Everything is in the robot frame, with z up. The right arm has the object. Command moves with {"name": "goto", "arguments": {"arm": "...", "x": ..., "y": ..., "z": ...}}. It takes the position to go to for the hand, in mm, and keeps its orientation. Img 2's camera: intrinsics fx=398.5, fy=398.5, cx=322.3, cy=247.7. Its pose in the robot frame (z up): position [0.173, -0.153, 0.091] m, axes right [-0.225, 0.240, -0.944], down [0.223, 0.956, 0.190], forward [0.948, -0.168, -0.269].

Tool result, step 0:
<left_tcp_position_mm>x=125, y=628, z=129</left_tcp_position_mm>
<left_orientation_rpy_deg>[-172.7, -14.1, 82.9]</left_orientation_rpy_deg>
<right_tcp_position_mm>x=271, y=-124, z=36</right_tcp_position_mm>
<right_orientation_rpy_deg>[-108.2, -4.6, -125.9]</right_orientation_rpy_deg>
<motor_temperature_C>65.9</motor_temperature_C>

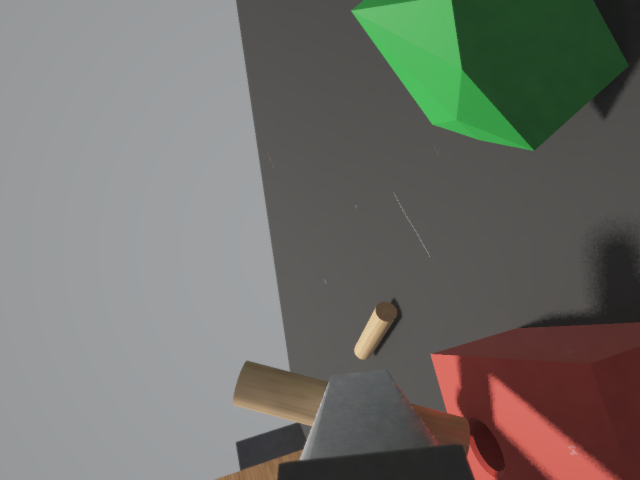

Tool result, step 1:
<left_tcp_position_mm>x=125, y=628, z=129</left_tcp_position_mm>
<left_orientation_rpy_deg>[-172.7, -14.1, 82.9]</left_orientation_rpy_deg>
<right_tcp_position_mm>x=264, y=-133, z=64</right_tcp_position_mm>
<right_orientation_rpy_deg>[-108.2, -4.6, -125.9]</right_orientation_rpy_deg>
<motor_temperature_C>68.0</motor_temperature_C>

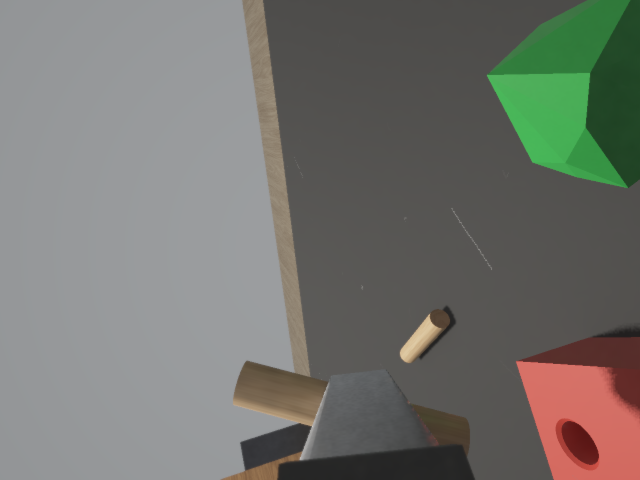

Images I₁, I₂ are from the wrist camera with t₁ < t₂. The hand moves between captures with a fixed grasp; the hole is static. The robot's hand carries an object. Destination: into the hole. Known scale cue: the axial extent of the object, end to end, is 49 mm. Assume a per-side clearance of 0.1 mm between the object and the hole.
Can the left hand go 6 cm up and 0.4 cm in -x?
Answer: {"name": "goto", "arguments": {"arm": "left", "x": 121, "y": 628, "z": 189}}
